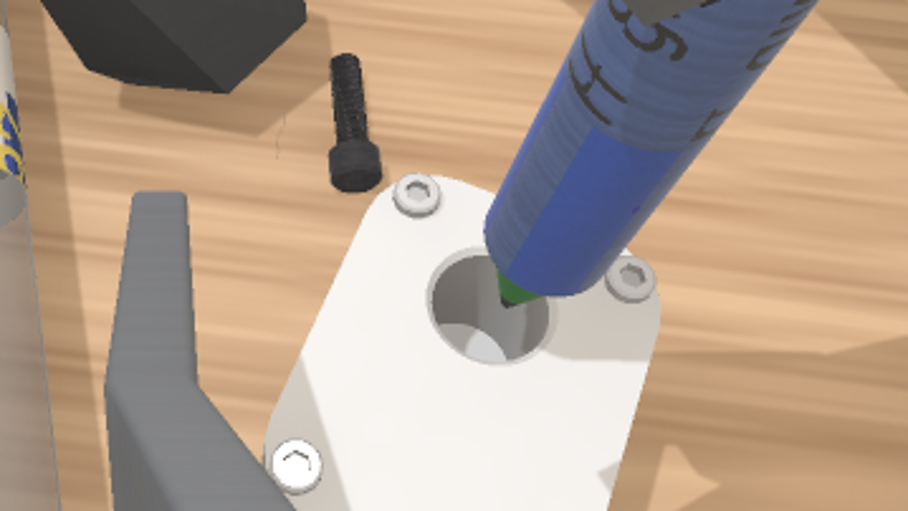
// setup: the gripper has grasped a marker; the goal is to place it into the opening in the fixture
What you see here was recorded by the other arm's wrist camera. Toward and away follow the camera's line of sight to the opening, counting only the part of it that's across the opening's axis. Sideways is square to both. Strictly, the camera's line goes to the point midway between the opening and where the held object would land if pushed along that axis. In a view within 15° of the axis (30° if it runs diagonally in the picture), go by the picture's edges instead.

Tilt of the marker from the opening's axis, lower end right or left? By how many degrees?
left, 2°

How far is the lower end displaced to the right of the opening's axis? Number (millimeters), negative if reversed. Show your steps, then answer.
Lower end at (506, 302), opening at (492, 304)
Gap along the axis ≈ 1.1 mm
Pushed straight in, it lands at (504, 306)
Its miss has a component of 12.4 px right
Scale that way ≈ 7.74 px/mm
Offset = 12.4 / 7.74 = 1.6 mm
Answer: 1.6

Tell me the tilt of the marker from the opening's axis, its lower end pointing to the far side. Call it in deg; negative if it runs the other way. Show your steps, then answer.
Lower end at (506, 302)
50 mm back along its center line: (642, 89)
If it were straight, that would be at (628, 74)
The difference has a component of 7.6 px to the near side
At about 8.27 px/mm, that's 7.6 / 8.27 = 0.9 mm
Its back end leans asin(0.9 / 50) = 1° that way, so its lower end points to the far side
Answer: 1

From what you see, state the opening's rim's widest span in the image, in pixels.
121 px

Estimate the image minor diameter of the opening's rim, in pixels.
103 px

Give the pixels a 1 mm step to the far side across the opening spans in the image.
6.6

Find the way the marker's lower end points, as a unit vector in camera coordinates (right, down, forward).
[-0.04, 0.48, 0.88]

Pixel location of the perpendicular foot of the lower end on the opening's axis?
(493, 300)
